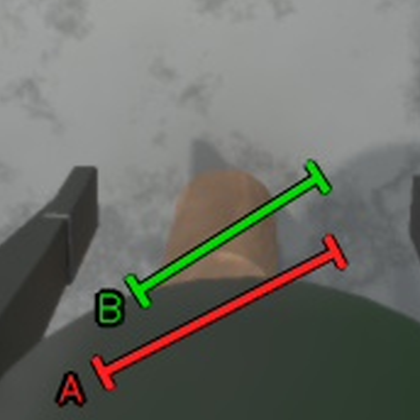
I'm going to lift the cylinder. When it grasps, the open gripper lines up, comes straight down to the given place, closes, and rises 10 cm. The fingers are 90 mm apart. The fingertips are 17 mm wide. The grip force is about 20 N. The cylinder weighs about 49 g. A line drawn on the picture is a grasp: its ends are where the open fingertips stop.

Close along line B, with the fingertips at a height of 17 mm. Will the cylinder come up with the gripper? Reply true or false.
true
